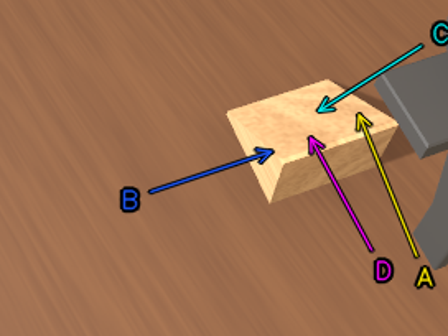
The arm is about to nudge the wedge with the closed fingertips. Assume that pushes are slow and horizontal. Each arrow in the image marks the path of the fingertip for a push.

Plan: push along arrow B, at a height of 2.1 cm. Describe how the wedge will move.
It slides along with almost no turn.
